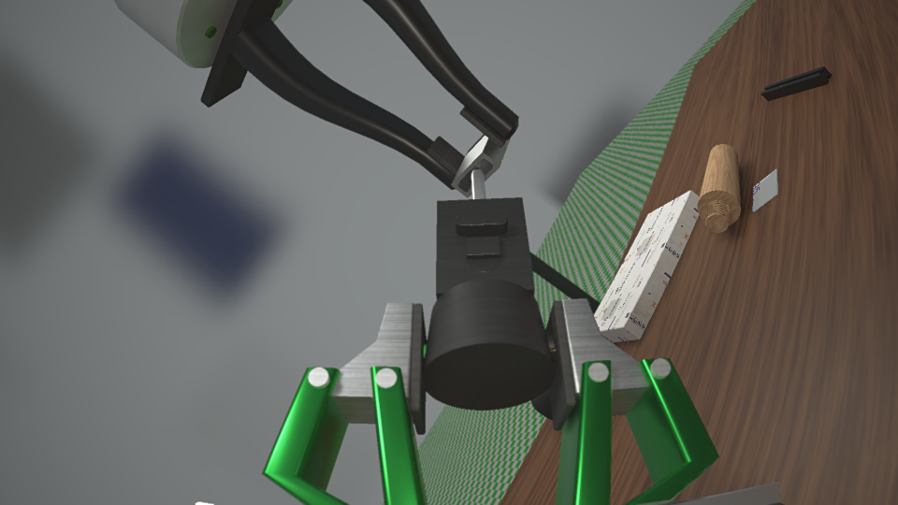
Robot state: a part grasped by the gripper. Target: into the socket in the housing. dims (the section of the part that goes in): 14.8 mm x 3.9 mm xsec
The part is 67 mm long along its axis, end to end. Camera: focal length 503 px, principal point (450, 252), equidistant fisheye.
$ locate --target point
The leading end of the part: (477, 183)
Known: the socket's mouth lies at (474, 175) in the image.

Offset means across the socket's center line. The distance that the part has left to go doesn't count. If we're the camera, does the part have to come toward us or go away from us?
away from us
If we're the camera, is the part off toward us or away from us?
toward us
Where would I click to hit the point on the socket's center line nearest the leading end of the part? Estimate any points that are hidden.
(467, 193)
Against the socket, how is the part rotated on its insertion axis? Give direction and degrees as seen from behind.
Anticlockwise 38°
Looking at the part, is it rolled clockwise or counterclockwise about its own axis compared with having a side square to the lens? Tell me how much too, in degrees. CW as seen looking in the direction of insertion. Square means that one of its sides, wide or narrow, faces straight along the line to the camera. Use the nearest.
Clockwise, 2°
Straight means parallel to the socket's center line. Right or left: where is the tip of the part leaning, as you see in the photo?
left
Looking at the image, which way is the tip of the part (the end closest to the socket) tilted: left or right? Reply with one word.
left
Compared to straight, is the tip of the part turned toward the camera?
Yes
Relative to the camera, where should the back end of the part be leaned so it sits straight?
Toward the camera
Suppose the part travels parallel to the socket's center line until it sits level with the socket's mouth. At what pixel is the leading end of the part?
(484, 166)
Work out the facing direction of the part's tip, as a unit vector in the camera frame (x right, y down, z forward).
[-0.01, -0.78, 0.62]
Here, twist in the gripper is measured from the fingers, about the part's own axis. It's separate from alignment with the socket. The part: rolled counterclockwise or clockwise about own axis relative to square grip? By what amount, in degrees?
Counterclockwise, 2°
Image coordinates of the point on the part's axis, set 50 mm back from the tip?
(485, 319)
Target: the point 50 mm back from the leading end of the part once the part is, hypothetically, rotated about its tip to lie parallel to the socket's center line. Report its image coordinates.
(431, 292)
